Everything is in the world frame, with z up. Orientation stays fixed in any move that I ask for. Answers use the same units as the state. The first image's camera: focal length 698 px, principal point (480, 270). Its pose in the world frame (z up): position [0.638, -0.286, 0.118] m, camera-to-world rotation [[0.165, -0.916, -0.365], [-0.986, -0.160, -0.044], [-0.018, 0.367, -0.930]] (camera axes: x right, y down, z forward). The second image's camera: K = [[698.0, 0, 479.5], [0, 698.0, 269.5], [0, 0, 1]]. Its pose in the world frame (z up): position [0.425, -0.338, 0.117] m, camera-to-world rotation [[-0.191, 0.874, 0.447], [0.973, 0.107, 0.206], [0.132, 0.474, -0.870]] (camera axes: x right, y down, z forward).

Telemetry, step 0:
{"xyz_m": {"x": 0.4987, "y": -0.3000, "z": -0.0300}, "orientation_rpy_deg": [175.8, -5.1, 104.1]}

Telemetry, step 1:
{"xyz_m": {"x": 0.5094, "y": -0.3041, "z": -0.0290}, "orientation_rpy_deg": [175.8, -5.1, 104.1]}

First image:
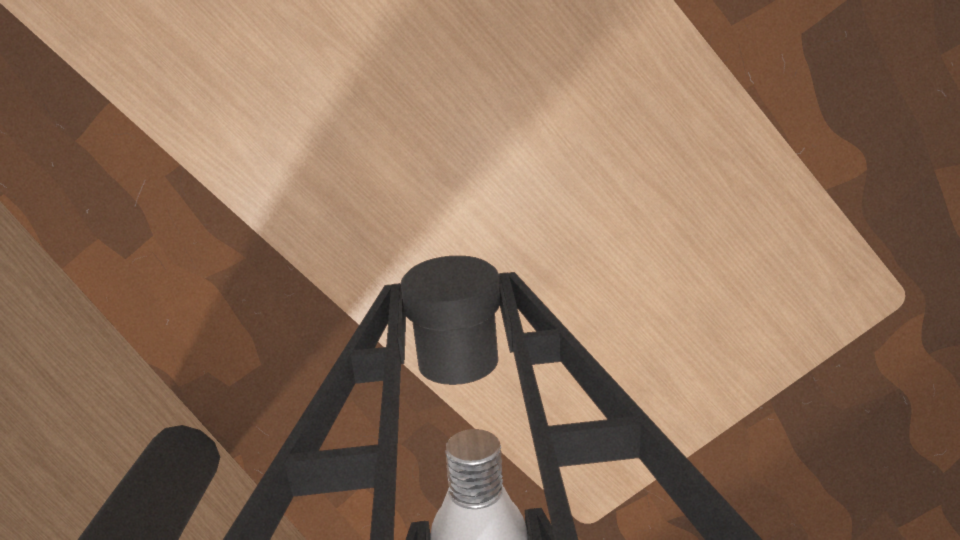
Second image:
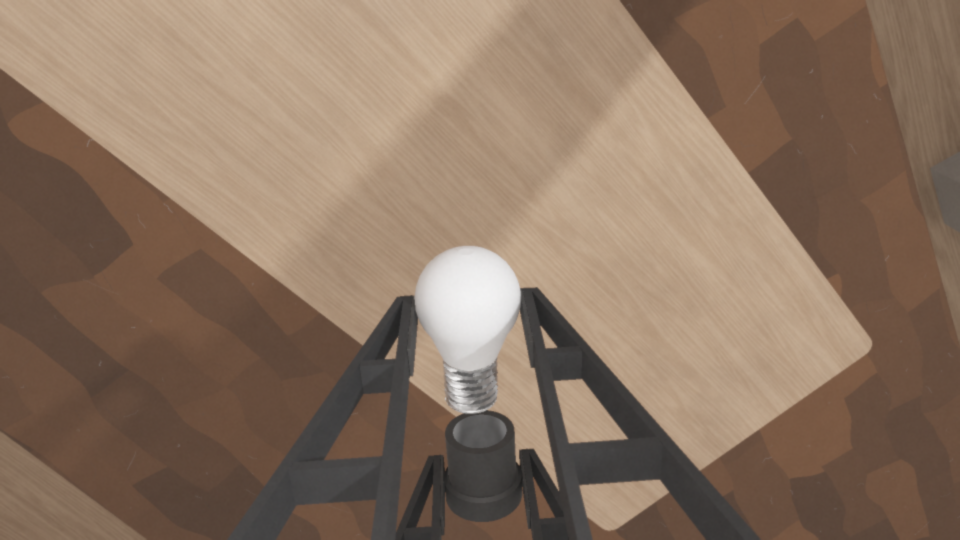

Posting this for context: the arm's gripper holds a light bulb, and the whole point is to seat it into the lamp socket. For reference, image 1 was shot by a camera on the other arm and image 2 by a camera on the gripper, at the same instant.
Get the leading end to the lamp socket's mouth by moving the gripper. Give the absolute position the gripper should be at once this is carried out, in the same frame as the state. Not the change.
{"x": 0.5271, "y": -0.2973, "z": -0.0371}
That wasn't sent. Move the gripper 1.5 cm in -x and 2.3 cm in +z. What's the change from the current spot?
{"x": -0.0150, "y": 0.0000, "z": 0.0230}
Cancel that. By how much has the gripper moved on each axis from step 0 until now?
{"x": 0.0107, "y": -0.0041, "z": 0.0010}
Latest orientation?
[175.8, -5.1, 104.1]
